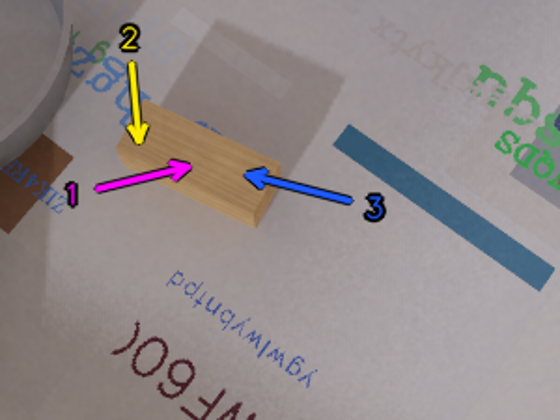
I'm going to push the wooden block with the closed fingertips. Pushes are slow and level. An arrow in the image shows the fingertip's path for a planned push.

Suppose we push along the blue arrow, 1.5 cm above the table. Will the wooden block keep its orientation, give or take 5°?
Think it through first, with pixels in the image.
The push goes from (349, 200) to (248, 175).
In the image, it goes mostly left.
The center of mass is at (200, 164).
The push's line passes through the center of mass.
Pushing left, through the center of mass, slides it with almost no turn.
Answer: Yes.
